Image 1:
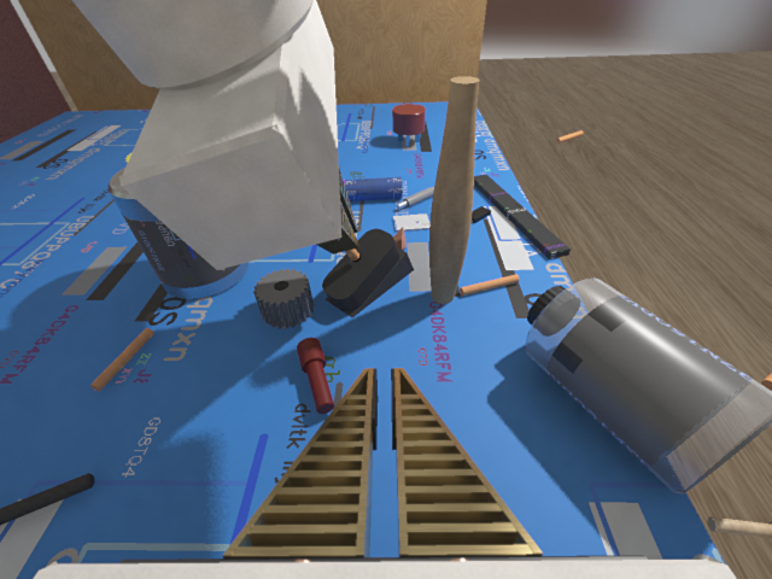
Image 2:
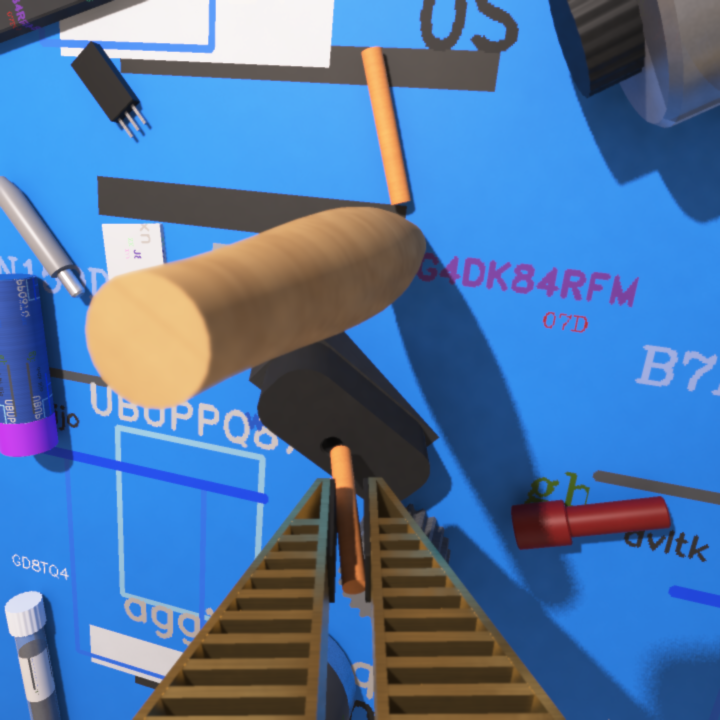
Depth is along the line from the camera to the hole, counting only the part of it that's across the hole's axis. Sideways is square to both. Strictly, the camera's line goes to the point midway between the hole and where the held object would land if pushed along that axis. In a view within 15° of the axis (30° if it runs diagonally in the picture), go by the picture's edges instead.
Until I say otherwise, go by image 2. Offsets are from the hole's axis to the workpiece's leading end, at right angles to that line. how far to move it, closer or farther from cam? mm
farther, 1 mm

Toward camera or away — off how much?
1 mm toward the camera.

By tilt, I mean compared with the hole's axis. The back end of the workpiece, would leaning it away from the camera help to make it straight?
No

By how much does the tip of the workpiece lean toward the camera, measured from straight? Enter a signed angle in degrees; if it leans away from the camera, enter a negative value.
6.1°

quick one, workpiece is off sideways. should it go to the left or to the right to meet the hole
to the left

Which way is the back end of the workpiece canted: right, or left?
It's canted right.

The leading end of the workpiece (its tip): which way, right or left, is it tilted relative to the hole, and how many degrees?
Left, 5.7°
